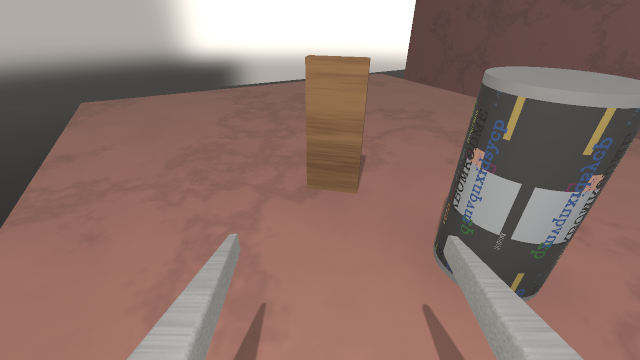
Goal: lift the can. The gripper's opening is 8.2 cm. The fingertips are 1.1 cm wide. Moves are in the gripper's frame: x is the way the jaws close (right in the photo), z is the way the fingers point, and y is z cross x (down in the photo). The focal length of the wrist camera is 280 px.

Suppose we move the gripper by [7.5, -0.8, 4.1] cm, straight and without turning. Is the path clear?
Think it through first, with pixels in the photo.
Path of the gripper's tip: [342, 242] to [484, 176]
Height above the table: 6.9 cm to 7.6 cm
After 5.5 cm, a finger hits the can at [535, 190].
Answer: No

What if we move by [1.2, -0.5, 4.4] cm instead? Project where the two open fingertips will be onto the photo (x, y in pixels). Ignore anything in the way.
[282, 175] and [438, 177]

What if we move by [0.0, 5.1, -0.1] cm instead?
[253, 320] and [422, 321]

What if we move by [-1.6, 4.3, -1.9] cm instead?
[202, 351] and [400, 352]

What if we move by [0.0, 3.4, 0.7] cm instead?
[252, 283] and [423, 285]
